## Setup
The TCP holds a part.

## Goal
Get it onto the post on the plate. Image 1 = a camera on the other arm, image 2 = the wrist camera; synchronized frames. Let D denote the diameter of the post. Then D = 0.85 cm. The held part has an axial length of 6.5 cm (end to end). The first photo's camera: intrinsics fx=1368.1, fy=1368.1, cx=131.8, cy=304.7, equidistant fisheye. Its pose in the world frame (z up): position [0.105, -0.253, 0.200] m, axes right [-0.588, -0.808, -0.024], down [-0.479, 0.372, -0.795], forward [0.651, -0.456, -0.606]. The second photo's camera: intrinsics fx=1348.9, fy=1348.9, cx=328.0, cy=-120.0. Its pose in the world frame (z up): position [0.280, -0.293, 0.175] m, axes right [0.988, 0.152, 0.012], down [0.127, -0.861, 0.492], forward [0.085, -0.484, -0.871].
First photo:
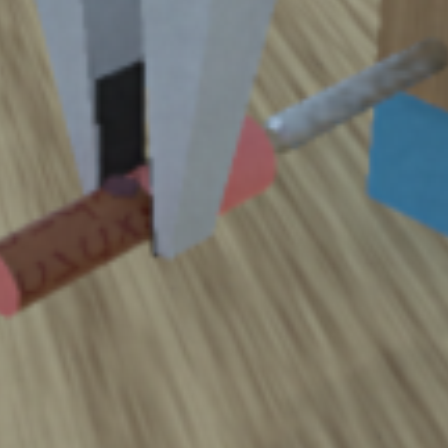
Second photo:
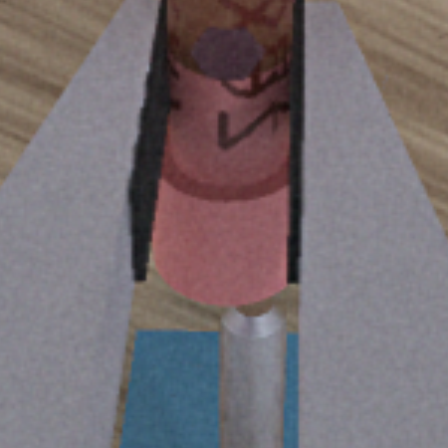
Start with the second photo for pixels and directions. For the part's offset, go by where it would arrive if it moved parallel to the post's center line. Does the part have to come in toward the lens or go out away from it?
out
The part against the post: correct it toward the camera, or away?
away
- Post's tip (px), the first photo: [272, 138]
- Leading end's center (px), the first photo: [244, 151]
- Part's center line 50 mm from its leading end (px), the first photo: [56, 249]
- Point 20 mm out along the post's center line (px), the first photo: [205, 173]
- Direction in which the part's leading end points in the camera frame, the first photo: [0.73, -0.43, 0.53]
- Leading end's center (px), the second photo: [230, 249]
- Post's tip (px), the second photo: [253, 301]
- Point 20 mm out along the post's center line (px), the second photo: [255, 180]
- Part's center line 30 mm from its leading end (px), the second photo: [230, 45]
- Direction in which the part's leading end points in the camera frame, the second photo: [-0.04, 0.87, 0.49]
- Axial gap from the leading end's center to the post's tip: 11.8 mm
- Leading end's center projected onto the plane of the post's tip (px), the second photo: [229, 319]
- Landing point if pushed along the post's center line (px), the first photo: [282, 131]
